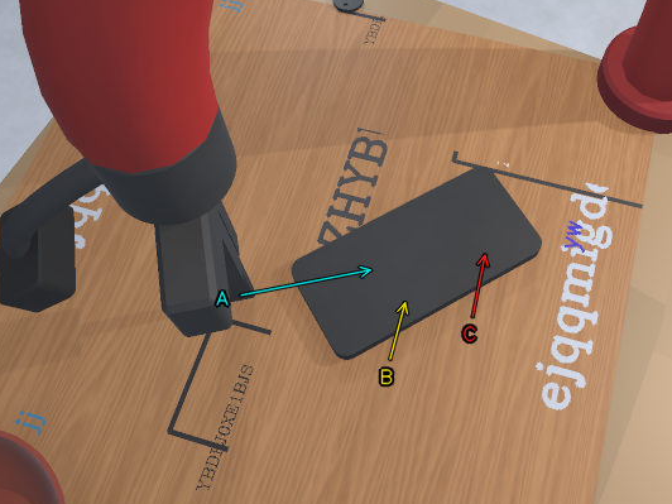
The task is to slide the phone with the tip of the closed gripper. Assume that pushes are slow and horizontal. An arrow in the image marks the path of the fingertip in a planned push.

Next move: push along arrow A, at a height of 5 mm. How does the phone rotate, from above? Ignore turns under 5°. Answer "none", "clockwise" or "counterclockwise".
none

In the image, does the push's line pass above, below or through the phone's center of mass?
Through it

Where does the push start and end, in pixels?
From (240, 295) to (370, 270)
